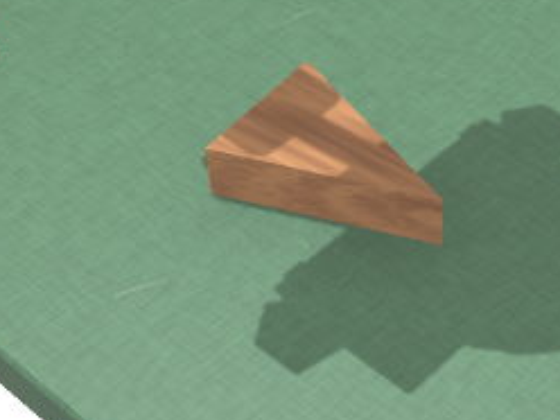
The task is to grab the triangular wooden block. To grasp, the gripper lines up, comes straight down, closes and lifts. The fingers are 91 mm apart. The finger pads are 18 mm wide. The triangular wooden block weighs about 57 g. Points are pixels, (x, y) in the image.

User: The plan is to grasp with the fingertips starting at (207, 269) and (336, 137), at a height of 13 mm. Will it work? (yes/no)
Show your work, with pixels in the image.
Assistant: Way in: a finger hits the triangular wooden block at (320, 103).
Answer: no
